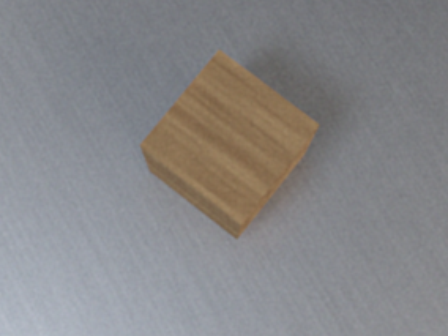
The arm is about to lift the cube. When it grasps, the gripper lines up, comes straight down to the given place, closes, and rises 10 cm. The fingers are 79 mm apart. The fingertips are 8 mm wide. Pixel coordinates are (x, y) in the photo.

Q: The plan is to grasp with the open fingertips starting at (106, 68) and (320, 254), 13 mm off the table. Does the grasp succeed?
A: Yes
